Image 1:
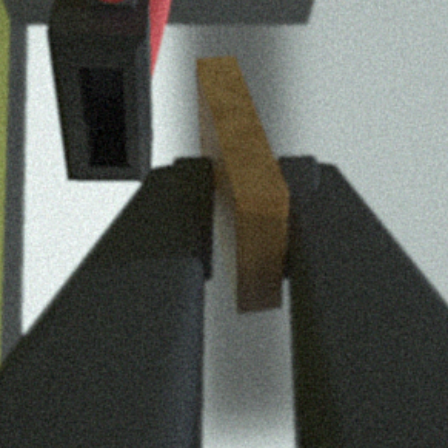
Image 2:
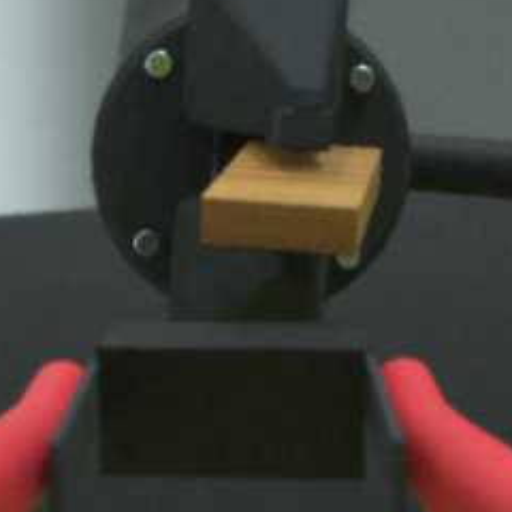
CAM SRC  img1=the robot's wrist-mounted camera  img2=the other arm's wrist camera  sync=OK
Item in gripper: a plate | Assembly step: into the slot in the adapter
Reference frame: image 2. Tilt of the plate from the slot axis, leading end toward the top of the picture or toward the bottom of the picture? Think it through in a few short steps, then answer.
Leading end at [278, 226]
30 mm back along its center line: [308, 176]
If it were straight, that would be at [288, 198]
The difference has a component of 23.1 px toward the top of the picture
At about 6.43 px/mm, that's 23.1 / 6.43 = 3.6 mm
Its back end leans asin(3.6 / 30) = 7° that way, so its leading end points toward the bottom of the picture
Final answer: down
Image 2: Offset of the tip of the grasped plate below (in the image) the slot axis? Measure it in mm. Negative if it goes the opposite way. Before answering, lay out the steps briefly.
Leading end at [278, 226], slot at [240, 376]
Gap along the axis ≈ 3.7 mm
Pushed straight in, it lands at [277, 230]
Its miss has a component of 146.7 px toward the top of the picture
Scale that way ≈ 7.47 px/mm
Offset = 146.7 / 7.47 = 19.6 mm
Final answer: -19.6
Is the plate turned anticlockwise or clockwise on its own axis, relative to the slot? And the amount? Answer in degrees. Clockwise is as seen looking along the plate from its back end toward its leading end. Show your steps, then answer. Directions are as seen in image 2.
Across its leading end, its midline runs from [201, 220] to [357, 232]
Matched to the slot, that would run from [201, 224] to [357, 227]
So it's rolled about 3° anticlockwise
Final answer: 3° anticlockwise
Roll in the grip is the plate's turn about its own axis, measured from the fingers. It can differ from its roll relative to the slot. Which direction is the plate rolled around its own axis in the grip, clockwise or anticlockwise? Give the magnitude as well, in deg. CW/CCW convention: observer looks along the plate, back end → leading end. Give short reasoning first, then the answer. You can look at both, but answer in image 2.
Across its leading end, its midline runs from [201, 220] to [357, 232]
Square in the fingers, that would run from [201, 219] to [357, 233]
So it's rolled about 1° clockwise
Final answer: 1° clockwise
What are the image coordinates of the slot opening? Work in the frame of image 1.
[104, 120]
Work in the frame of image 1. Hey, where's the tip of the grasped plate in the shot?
[216, 112]
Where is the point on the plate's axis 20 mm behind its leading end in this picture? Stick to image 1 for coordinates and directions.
[237, 179]
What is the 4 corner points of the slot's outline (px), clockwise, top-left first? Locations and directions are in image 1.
[78, 67], [122, 68], [128, 167], [89, 167]
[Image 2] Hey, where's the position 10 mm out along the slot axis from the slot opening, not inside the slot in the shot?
[246, 358]
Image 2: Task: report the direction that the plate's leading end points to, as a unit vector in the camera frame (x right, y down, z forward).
[-0.20, 0.27, -0.94]
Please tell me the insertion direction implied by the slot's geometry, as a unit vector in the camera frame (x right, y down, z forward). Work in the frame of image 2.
[-0.10, 0.15, -0.98]
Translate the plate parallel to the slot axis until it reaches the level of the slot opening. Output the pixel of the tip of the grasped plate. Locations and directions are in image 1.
[216, 100]
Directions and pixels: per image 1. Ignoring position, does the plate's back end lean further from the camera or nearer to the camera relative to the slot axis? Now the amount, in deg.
6° nearer
